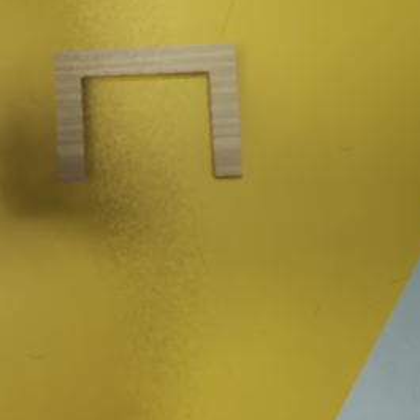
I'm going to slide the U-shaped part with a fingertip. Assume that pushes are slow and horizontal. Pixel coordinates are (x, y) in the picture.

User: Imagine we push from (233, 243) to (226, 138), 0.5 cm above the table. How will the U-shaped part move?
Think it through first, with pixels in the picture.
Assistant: In the picture, it goes mostly up.
The center of mass is at (145, 96).
The push's line passes right of the center of mass.
Pushing up, right of the center of mass, turns it counterclockwise.
Answer: It slides, and turns counterclockwise by about 15° (seen from above).
